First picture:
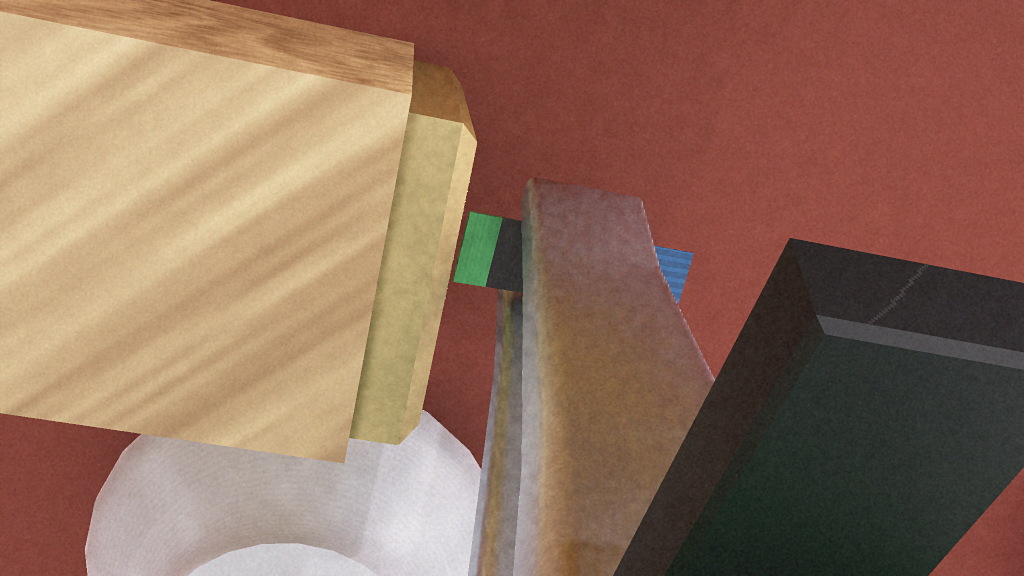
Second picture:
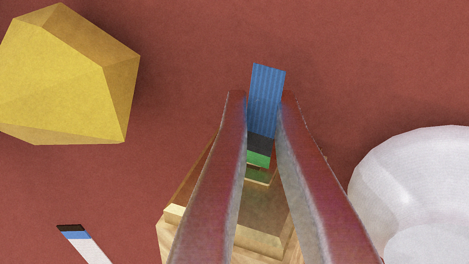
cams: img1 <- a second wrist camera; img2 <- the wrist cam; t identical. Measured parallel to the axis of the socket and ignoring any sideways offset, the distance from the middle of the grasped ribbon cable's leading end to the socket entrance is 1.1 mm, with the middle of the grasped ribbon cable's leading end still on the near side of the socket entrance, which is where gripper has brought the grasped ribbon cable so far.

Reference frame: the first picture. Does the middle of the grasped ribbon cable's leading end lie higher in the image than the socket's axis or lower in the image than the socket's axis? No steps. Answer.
lower
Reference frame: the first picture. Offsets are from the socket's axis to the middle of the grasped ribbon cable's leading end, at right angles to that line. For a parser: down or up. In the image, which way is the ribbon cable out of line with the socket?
down
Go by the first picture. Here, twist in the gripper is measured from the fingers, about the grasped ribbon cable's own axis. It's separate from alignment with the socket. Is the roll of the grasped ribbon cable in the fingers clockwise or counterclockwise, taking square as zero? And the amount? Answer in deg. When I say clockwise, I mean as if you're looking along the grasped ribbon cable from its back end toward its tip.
clockwise, 24°
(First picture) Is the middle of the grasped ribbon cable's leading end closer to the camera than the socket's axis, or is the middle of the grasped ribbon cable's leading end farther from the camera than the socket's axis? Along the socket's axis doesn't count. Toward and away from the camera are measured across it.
farther
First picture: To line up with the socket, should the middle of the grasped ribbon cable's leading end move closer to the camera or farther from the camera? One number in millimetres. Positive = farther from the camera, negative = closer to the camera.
-0.9
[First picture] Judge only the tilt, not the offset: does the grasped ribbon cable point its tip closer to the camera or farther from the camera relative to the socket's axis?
closer
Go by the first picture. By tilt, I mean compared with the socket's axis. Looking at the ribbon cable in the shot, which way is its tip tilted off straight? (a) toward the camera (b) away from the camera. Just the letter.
a
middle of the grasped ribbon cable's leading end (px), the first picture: [461, 246]
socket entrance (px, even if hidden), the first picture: [457, 221]
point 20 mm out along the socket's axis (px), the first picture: [621, 251]
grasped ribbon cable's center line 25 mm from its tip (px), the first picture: [650, 279]
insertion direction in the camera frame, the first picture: [-0.97, -0.17, -0.15]
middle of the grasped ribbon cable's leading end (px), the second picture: [254, 163]
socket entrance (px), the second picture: [244, 163]
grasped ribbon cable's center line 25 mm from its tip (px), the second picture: [266, 84]
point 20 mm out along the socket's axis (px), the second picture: [245, 108]
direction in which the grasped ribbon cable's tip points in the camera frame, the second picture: [-0.11, 0.84, 0.53]
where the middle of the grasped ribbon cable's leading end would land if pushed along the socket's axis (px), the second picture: [254, 166]
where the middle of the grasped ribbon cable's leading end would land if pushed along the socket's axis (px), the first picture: [452, 244]
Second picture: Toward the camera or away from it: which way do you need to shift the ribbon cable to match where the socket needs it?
Away
